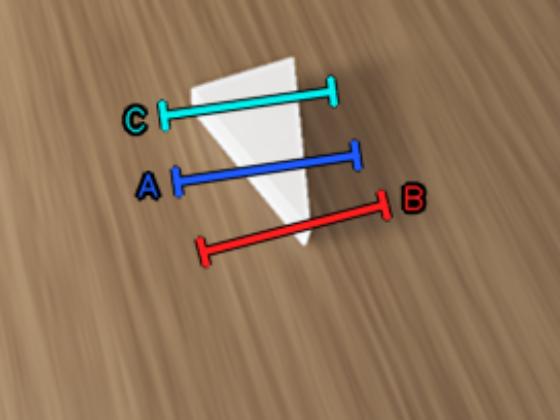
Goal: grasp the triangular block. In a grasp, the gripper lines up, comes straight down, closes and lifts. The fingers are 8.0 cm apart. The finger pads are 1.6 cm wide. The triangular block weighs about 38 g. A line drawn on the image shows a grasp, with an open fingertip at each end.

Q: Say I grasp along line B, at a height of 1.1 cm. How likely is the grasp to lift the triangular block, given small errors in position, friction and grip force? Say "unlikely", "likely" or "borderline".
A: likely
